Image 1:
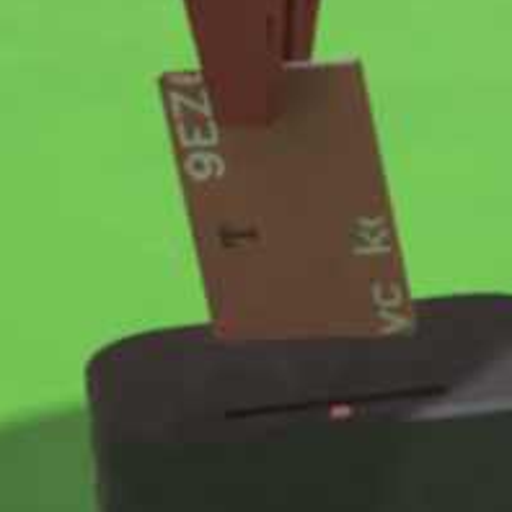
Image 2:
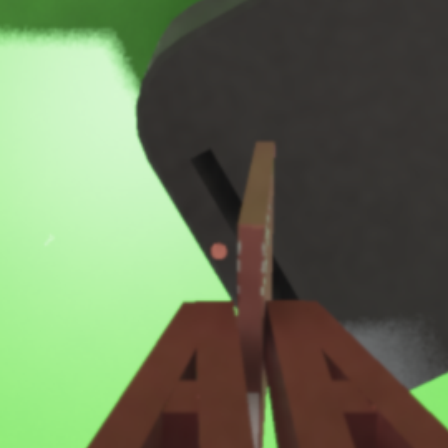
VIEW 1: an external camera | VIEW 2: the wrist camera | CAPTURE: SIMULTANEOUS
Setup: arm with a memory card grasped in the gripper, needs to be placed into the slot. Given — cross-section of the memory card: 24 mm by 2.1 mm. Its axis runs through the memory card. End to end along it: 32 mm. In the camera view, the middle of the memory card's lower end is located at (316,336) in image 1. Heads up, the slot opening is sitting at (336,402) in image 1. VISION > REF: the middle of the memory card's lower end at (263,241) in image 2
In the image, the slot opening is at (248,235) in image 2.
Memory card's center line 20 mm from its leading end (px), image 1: (279,168)
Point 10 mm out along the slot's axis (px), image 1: (328,316)
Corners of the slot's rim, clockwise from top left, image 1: (223,411), (445,385), (449,393), (226,419)
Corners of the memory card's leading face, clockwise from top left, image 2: (256,141), (274,141), (270,338), (252,337)
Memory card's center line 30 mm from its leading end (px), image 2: (250,360)
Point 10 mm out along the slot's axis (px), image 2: (251,270)
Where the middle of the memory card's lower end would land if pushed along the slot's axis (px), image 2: (260,218)
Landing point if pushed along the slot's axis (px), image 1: (321,397)

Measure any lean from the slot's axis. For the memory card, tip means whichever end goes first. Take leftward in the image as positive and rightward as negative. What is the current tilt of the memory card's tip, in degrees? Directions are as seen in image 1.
-7°

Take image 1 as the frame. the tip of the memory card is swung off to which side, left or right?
right

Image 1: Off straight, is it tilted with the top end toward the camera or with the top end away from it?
Top toward

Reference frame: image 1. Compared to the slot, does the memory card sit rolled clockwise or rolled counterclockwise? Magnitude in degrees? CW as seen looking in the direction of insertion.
Clockwise, 30°

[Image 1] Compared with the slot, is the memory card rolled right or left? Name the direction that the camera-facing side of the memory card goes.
Left

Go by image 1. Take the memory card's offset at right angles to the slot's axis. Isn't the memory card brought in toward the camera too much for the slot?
No

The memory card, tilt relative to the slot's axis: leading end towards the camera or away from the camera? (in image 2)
Away
